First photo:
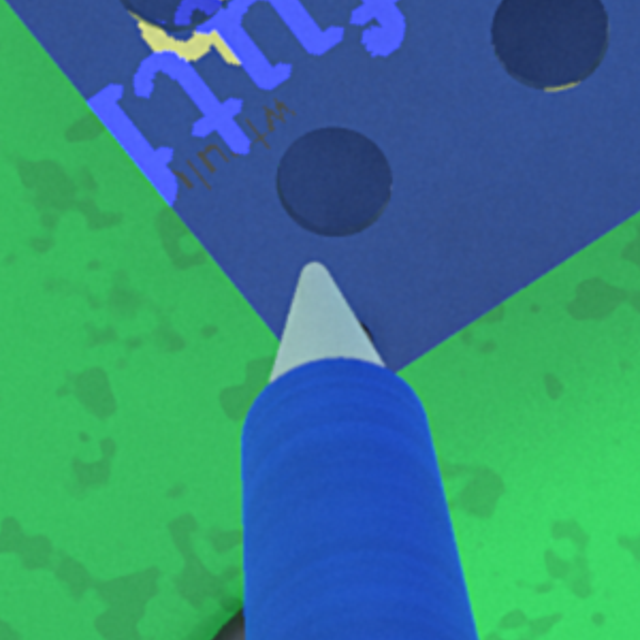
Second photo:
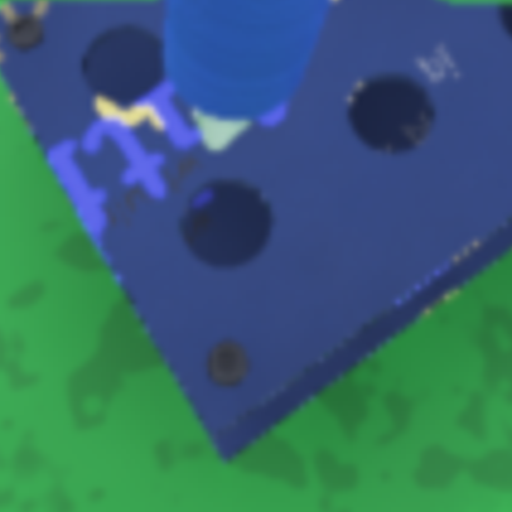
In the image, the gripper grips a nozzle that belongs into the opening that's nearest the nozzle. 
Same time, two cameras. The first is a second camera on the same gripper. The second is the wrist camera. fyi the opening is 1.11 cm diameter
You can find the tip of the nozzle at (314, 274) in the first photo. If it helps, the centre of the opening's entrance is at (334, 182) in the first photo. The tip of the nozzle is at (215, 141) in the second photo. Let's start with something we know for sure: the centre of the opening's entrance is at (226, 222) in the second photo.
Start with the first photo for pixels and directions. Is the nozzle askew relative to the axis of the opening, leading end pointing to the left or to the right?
left

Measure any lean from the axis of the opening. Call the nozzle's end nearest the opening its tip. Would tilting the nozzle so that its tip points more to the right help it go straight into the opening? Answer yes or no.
yes

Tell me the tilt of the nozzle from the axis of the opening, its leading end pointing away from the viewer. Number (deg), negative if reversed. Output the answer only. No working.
-1.0

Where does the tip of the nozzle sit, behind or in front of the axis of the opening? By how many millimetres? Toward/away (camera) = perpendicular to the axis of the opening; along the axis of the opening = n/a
1 mm in front

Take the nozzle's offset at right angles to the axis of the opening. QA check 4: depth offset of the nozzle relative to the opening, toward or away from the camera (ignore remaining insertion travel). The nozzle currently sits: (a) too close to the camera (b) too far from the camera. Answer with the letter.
a

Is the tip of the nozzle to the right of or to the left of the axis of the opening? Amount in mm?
0 mm
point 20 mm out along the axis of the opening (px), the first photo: (320, 260)
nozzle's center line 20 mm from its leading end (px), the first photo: (329, 393)
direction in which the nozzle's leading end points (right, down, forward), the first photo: [-0.12, -0.30, 0.95]
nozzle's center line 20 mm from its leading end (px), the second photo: (229, 77)
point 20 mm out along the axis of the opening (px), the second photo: (218, 171)
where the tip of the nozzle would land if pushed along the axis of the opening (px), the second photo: (227, 212)
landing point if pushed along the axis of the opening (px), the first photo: (333, 170)
